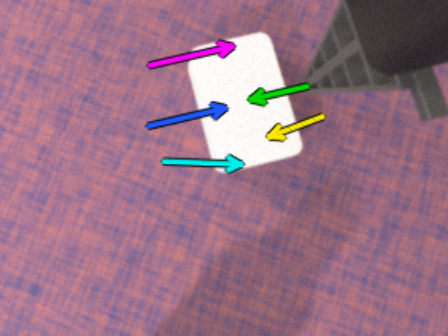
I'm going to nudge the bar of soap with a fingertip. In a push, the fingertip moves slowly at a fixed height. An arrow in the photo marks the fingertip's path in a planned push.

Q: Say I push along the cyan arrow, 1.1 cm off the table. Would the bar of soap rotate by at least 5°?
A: Yes.
